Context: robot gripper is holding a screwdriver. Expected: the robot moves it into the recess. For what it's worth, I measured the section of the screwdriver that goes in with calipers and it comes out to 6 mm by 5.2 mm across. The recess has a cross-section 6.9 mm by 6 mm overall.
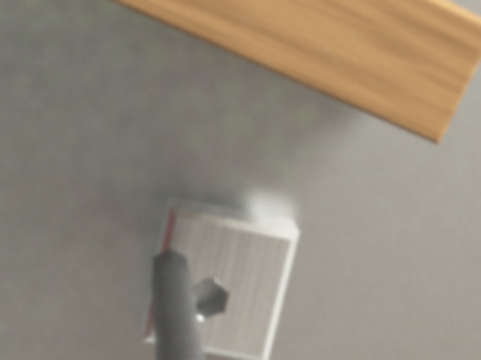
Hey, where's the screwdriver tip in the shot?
(169, 266)

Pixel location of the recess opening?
(207, 299)

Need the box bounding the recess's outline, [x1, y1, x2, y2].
[187, 279, 227, 318]

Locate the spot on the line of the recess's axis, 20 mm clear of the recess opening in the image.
(217, 338)

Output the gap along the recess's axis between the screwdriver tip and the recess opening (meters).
0.0093

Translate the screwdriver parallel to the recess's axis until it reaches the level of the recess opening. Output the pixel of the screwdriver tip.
(166, 251)

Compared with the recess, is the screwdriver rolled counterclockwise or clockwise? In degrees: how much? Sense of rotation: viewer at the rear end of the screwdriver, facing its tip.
11° counterclockwise

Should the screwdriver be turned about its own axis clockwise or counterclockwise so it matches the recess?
Clockwise

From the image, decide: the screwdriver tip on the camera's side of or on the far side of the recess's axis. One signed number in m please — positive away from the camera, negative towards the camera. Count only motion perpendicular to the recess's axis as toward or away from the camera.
-0.0093

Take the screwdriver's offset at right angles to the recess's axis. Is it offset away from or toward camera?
Toward

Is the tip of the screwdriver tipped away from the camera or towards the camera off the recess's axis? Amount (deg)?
3° away

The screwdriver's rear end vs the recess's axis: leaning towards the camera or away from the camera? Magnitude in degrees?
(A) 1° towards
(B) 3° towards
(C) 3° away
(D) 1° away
B

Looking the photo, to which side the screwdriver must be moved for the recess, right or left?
Right

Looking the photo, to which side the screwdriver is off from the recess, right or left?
Left

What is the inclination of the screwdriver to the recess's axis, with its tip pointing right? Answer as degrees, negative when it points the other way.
1

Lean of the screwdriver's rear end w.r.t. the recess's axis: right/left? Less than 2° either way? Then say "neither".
neither
